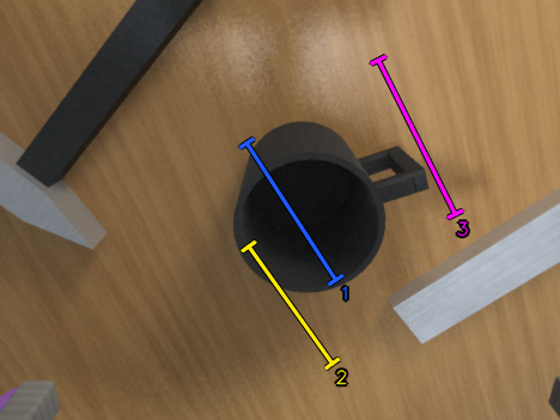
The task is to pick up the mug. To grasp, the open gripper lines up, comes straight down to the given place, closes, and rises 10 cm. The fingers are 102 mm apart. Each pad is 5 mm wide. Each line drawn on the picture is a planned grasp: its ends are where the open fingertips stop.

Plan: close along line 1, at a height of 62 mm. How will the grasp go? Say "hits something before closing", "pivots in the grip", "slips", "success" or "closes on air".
success
